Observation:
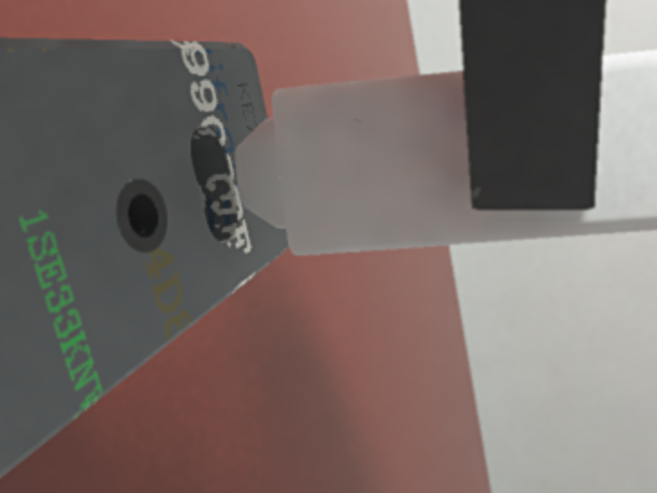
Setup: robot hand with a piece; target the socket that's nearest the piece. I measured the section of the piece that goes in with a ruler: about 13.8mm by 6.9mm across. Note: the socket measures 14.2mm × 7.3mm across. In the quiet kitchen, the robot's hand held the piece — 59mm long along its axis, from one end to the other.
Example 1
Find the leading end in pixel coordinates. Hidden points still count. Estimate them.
(247, 176)
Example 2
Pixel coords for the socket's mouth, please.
(216, 184)
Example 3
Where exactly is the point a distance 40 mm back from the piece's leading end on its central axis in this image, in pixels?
(565, 149)
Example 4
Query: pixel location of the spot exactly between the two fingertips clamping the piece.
(534, 164)
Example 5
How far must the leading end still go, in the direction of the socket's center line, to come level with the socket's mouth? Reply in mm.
3 mm
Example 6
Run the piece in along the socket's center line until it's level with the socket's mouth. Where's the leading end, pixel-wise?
(226, 178)
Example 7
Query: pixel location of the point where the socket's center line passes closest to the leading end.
(238, 182)
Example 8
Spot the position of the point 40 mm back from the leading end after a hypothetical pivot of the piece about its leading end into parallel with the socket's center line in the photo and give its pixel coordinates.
(566, 143)
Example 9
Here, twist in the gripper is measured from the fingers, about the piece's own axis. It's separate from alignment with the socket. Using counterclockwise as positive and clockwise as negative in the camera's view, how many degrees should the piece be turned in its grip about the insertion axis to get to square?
+27°
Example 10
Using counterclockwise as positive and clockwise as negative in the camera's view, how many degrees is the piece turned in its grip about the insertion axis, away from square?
-27°
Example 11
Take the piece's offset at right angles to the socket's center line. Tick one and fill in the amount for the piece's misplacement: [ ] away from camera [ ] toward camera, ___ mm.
Away from camera, 2 mm
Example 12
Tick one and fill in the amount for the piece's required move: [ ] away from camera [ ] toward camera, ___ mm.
Toward camera, 2 mm
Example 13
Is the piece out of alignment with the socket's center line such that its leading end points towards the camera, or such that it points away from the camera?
Away
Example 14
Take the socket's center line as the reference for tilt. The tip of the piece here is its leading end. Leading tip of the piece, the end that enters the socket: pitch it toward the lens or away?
Toward the lens
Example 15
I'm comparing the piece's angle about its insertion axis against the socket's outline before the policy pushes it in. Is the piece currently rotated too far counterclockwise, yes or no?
No.
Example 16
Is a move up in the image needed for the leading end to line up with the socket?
No
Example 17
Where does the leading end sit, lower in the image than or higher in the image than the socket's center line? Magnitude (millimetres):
Higher, 1 mm
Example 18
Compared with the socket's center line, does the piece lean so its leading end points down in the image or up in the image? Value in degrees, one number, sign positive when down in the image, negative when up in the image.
-1
